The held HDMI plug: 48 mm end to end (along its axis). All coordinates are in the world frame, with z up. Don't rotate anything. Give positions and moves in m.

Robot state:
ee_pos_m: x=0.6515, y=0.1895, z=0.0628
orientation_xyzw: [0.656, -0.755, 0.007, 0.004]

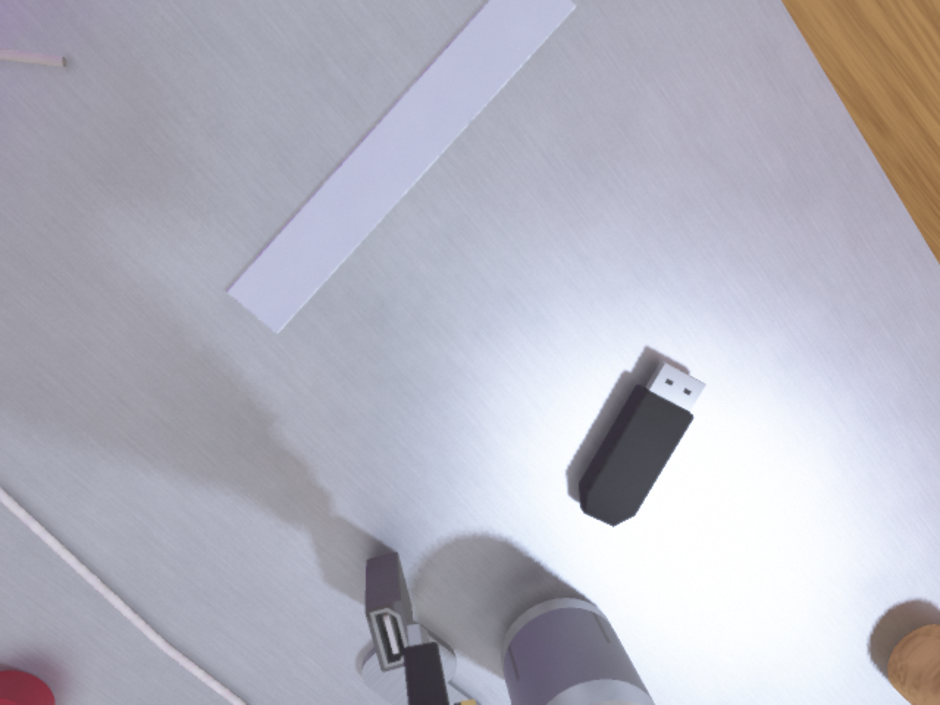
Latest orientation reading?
[0.656, -0.755, 0.007, 0.004]
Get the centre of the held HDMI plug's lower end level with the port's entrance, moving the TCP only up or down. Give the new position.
x=0.6515, y=0.1895, z=0.0511
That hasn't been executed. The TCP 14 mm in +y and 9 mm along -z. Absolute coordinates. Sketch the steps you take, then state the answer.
Now at x=0.6515, y=0.1895, z=0.0628
Move by x=0.0000, y=0.0140, z=-0.0090
x: 0.6515 + 0.0000 = 0.6515
y: 0.1895 + 0.0140 = 0.2035
z: 0.0628 - 0.0090 = 0.0538
So: x=0.6515, y=0.2035, z=0.0538
